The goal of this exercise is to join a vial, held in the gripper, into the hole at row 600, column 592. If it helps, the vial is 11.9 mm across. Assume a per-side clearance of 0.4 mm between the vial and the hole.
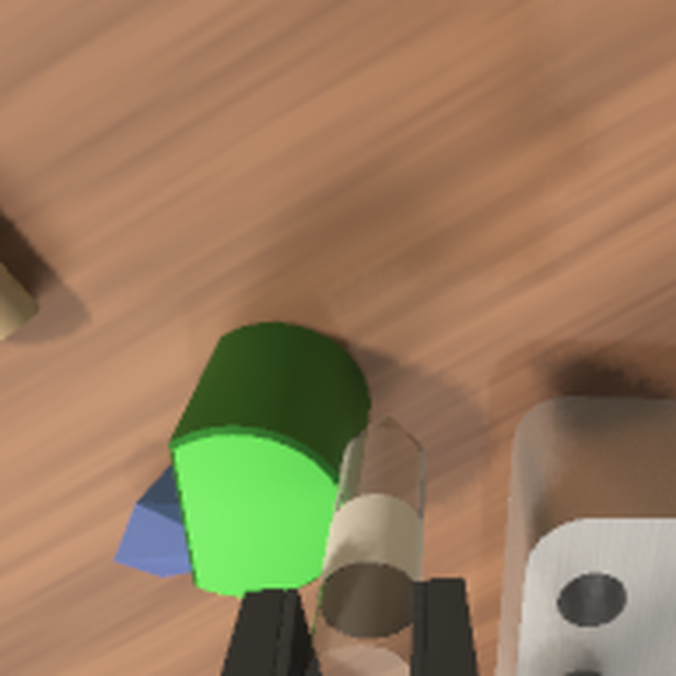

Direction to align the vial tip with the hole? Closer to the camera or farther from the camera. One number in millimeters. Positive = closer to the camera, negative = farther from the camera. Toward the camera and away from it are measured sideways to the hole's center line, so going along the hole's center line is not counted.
-39.4

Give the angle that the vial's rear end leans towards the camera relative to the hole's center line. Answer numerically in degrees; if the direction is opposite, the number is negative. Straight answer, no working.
0.0

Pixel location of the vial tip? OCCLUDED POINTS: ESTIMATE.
(389, 425)

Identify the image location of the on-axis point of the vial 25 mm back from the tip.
(378, 521)

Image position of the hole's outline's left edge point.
(557, 603)

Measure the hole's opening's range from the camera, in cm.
17.7 cm

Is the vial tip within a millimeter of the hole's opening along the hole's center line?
Yes

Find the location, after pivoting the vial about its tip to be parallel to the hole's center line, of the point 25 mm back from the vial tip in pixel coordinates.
(378, 521)

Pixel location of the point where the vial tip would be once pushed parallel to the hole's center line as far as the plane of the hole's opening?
(389, 424)
